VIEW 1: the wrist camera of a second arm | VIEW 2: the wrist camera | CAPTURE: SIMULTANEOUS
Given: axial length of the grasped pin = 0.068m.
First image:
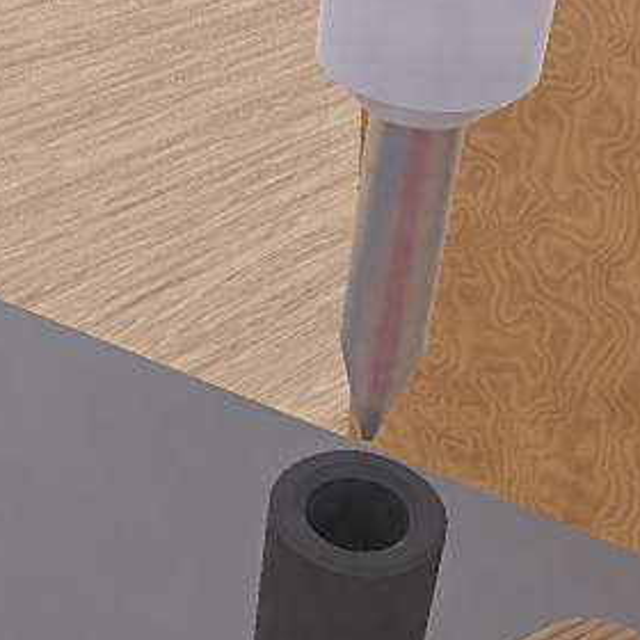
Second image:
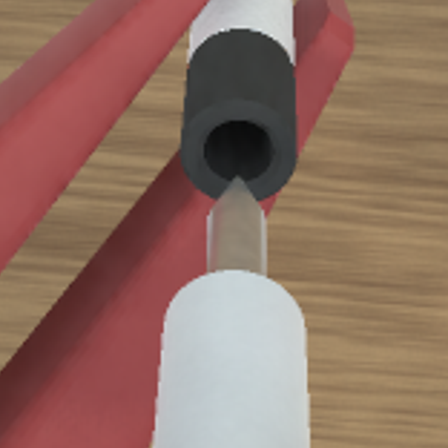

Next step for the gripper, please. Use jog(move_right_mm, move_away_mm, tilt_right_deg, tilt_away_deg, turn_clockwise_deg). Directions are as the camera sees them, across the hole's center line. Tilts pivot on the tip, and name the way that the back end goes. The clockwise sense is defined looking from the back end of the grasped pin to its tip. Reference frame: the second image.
jog(0.0, 0.2, 0, 0, 0)
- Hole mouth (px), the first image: (358, 505)
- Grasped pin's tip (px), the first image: (367, 437)
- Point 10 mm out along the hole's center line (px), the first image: (379, 369)
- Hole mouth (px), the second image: (238, 154)
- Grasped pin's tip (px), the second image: (237, 180)
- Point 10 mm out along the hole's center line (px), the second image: (237, 210)
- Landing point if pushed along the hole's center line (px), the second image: (238, 153)
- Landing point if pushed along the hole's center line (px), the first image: (356, 503)
